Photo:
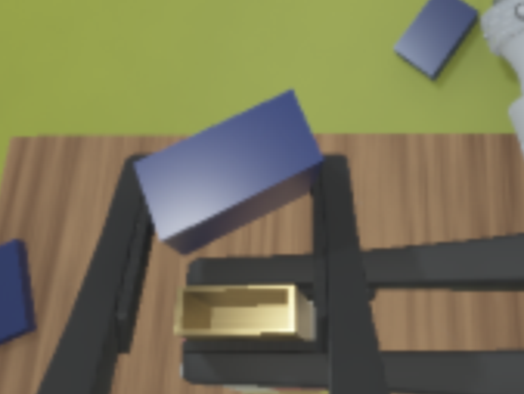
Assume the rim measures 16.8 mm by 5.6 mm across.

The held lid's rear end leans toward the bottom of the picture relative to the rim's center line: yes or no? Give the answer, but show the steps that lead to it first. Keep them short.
Leading end at (237, 194)
30 mm back along its center line: (230, 166)
If it were straight, that would be at (195, 140)
The difference has a component of 25.7 px toward the bottom of the picture
At about 8.91 px/mm, that's 25.7 / 8.91 = 2.9 mm
Its rear end leans asin(2.9 / 30) = 6° that way, so its leading end points toward the top of the picture
Answer: yes
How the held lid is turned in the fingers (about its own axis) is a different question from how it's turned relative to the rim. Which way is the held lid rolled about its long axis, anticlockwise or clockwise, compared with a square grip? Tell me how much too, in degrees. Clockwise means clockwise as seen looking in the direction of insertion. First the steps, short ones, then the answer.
Across its leading end, its midline runs from (173, 225) to (298, 163)
Square in the fingers, that would run from (168, 194) to (305, 193)
So it's rolled about 24° anticlockwise
Answer: anticlockwise, 24 degrees
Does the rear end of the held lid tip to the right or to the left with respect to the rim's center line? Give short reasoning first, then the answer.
Leading end at (237, 194)
30 mm back along its center line: (230, 166)
If it were straight, that would be at (195, 140)
The difference has a component of 35.6 px to the right
At about 8.33 px/mm, that's 35.6 / 8.33 = 4.3 mm
Its rear end leans asin(4.3 / 30) = 8° that way, so its leading end points to the left
Answer: right
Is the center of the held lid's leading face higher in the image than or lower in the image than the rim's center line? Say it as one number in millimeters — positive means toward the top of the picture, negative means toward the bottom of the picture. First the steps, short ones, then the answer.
Leading end at (237, 194), rim at (234, 309)
Gap along the axis ≈ 2.5 mm
Pushed straight on, it lands at (240, 197)
Its miss has a component of 111.6 px toward the top of the picture
Scale that way ≈ 7.79 px/mm
Offset = 111.6 / 7.79 = 14.3 mm
Answer: +14.3
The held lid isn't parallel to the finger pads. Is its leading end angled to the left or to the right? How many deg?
left, 2 degrees
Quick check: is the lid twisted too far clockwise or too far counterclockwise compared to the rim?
counterclockwise
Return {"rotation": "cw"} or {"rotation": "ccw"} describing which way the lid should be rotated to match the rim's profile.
{"rotation": "cw"}
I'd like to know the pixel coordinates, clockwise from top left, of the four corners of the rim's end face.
(176, 287), (294, 285), (294, 332), (173, 333)
